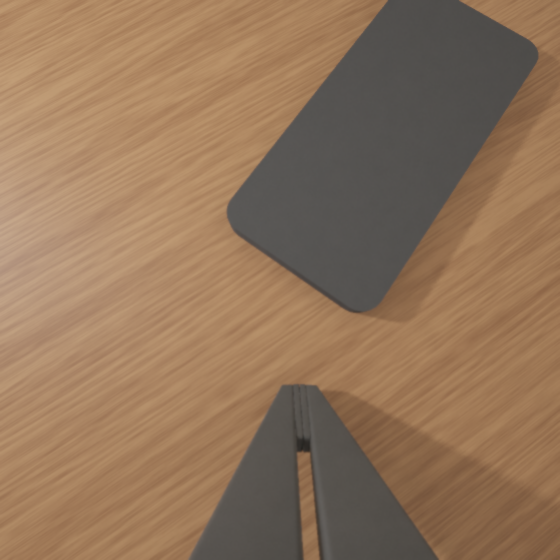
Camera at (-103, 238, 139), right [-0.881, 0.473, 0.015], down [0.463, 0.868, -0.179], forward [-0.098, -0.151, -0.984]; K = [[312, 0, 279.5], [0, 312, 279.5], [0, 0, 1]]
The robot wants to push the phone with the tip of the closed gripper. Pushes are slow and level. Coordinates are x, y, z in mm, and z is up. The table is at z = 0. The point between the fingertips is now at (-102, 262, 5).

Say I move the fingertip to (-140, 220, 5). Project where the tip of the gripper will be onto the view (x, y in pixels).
(330, 260)

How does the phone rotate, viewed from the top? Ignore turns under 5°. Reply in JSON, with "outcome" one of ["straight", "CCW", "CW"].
{"outcome": "straight"}
